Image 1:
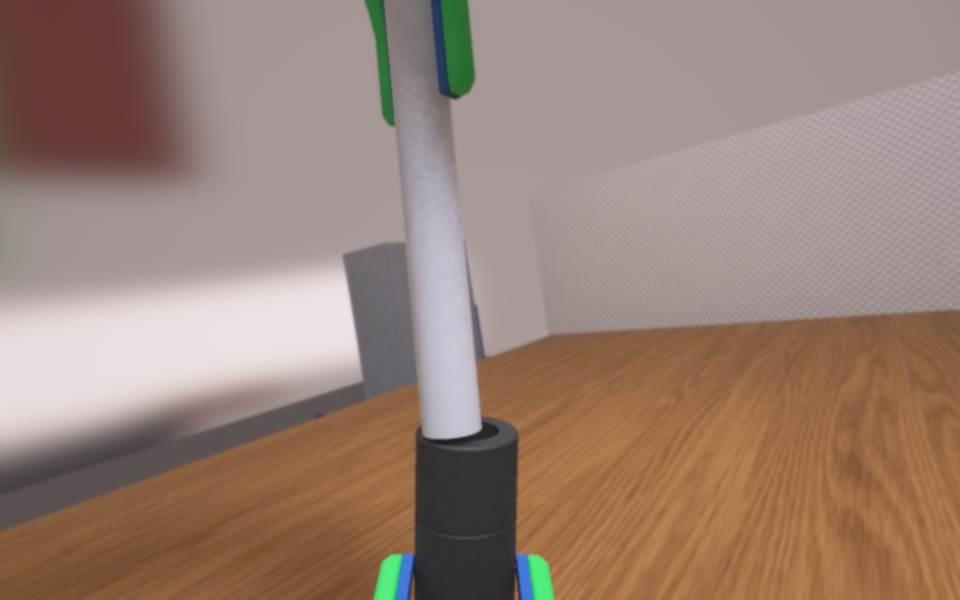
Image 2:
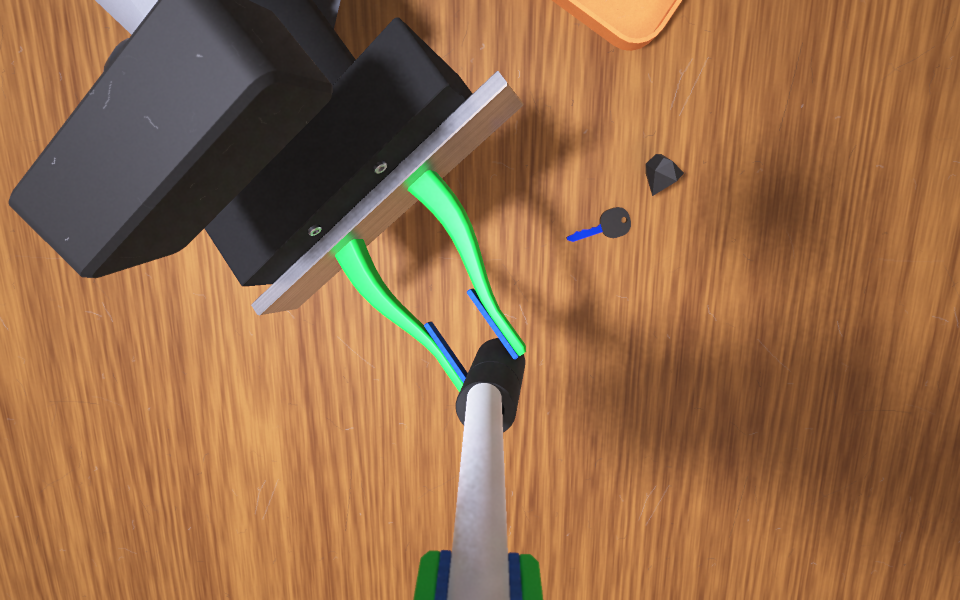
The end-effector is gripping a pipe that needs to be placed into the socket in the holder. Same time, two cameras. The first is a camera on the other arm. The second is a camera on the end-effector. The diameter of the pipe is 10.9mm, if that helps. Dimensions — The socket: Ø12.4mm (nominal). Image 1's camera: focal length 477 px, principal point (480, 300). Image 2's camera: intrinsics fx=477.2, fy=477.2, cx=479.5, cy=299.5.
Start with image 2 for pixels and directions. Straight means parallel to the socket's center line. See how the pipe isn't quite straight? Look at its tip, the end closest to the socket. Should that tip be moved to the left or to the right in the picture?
Right

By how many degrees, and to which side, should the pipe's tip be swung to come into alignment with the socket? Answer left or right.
8.1 degrees, right

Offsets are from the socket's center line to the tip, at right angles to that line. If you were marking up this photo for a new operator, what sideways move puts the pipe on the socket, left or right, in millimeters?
Right, 1.4 mm

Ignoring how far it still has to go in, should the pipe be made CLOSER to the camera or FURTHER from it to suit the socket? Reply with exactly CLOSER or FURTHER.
FURTHER

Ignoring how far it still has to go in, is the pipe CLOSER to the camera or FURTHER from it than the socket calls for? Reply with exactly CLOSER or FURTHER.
CLOSER
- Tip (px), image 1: (452, 430)
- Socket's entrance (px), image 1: (467, 429)
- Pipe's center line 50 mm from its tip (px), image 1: (427, 163)
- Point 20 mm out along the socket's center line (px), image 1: (469, 325)
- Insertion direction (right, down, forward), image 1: [-0.02, 1.00, 0.05]
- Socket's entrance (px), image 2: (485, 409)
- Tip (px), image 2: (484, 398)
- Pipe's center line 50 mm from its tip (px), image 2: (481, 513)
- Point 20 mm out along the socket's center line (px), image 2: (474, 446)
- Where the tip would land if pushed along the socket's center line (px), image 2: (484, 397)
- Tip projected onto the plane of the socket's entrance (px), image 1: (452, 435)

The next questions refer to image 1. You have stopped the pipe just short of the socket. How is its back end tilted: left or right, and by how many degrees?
Left, 6.2°

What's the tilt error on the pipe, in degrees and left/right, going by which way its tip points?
6.2° right
